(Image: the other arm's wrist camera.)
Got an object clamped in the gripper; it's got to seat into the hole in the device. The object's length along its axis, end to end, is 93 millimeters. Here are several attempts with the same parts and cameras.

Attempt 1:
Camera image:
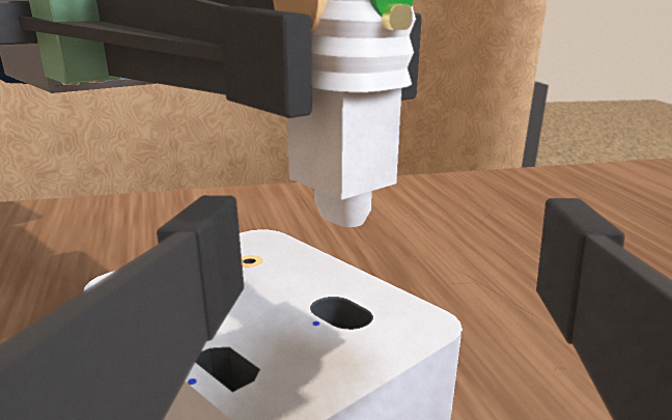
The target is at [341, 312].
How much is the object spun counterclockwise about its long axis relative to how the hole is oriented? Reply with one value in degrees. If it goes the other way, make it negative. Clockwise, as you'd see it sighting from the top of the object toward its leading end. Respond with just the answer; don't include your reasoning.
0.0

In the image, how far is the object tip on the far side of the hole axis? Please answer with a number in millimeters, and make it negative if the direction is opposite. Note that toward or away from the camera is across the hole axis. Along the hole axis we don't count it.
0

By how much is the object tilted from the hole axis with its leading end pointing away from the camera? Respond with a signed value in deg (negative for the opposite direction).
0.0
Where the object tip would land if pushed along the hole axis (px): [341, 312]
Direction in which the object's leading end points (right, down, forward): [-0.05, 0.89, 0.46]

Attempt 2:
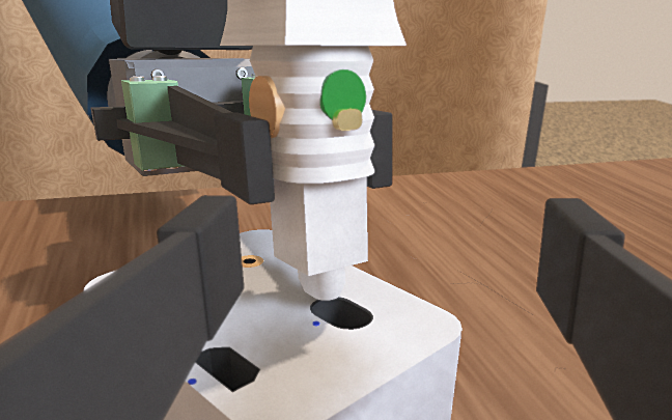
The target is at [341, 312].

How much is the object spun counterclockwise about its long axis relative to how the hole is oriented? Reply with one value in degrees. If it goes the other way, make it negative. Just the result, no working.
-9.9

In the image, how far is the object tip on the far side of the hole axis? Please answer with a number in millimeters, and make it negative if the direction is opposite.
5

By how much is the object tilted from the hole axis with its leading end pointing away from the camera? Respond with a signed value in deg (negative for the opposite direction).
-6.3
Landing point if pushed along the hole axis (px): [322, 303]
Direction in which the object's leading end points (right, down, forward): [0.00, 0.93, 0.37]

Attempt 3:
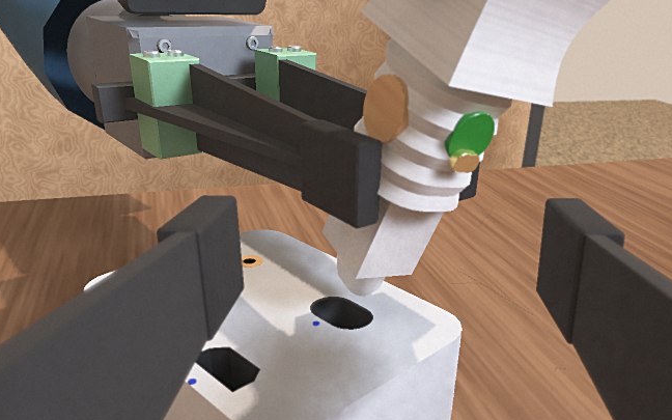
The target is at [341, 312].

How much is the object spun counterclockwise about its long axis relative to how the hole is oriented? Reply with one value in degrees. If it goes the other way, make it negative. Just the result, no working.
-12.2

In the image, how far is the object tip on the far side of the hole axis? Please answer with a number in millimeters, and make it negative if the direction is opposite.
4

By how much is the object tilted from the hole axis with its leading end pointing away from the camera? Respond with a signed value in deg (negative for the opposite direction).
9.2
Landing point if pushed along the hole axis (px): [353, 306]
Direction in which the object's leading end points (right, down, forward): [-0.38, 0.75, 0.54]

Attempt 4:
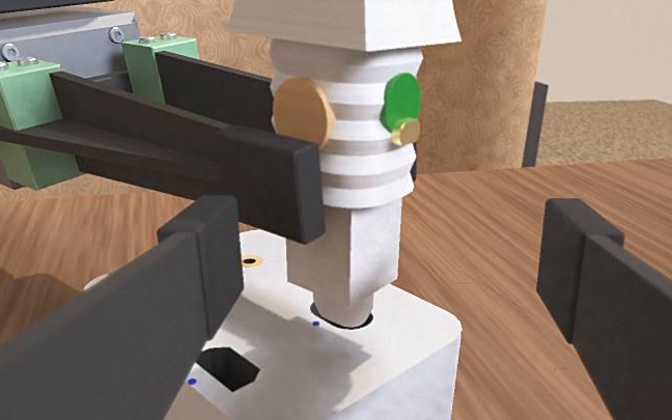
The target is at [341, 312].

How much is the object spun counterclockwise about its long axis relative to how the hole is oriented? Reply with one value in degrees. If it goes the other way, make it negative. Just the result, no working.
7.4

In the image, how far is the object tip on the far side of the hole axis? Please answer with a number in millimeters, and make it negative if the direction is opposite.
-16

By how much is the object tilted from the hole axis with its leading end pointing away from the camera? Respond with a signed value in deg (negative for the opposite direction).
0.0
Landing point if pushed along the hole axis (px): [342, 342]
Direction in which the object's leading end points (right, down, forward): [-0.05, 0.89, 0.46]

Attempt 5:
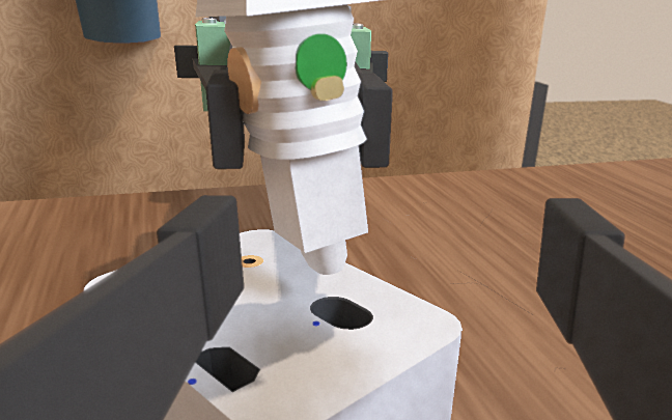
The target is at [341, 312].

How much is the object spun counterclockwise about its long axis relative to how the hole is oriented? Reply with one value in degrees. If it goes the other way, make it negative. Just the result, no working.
-14.0

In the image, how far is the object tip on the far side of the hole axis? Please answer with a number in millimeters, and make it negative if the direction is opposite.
5

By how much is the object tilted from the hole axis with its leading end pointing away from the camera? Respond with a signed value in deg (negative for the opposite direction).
-1.2
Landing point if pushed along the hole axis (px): [325, 303]
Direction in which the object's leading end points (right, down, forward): [0.09, 0.89, 0.45]
